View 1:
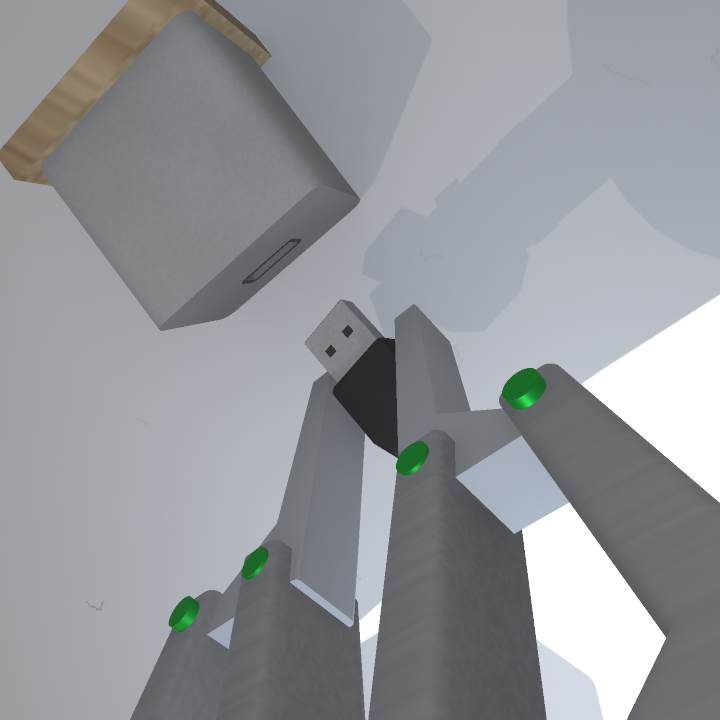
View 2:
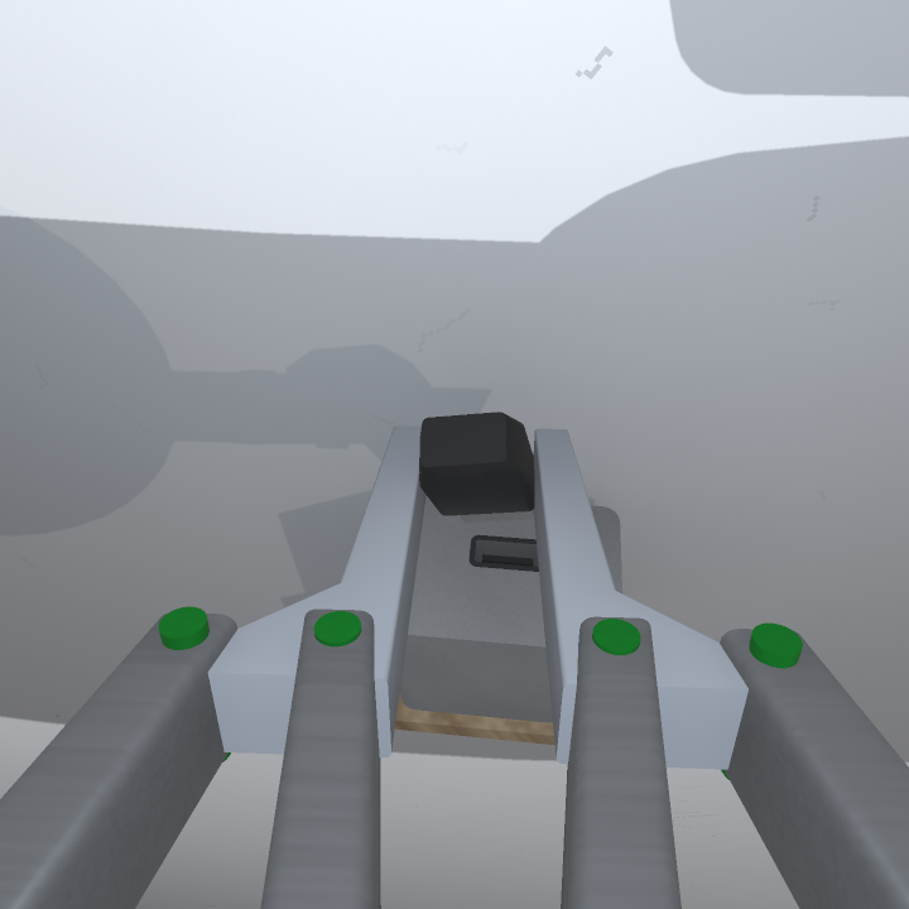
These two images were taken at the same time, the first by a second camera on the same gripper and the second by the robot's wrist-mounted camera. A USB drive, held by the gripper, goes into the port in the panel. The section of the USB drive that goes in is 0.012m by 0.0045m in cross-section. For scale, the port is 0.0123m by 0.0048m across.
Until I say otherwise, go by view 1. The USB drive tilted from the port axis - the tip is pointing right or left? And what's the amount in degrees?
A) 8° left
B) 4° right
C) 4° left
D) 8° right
C

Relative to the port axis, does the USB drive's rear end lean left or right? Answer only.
right

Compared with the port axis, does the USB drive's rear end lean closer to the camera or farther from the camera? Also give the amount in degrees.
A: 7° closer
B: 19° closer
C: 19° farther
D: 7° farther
B
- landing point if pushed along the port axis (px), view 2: [496, 559]
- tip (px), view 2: [498, 508]
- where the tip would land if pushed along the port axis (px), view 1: [276, 254]
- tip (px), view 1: [327, 322]
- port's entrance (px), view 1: [271, 261]
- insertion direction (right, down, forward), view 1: [-0.60, -0.80, 0.03]
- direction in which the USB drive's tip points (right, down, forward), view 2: [0.20, 0.36, 0.91]
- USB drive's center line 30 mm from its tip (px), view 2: [464, 442]
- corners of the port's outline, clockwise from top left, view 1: [245, 280], [289, 241], [297, 242], [255, 279]
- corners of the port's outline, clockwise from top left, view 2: [476, 539], [541, 544], [540, 567], [474, 561]
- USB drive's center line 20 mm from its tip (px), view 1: [391, 394]

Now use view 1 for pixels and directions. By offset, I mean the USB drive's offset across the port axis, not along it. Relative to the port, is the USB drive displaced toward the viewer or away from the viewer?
Toward the viewer

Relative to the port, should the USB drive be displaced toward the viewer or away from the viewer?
Away from the viewer
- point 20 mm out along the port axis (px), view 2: [513, 491]

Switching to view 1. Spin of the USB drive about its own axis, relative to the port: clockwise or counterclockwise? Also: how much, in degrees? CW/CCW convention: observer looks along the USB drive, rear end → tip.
counterclockwise, 4°
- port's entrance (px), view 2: [508, 553]

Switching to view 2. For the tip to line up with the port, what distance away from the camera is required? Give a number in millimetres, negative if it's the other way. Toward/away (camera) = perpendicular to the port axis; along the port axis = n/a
1.5

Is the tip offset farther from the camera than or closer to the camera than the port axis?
closer
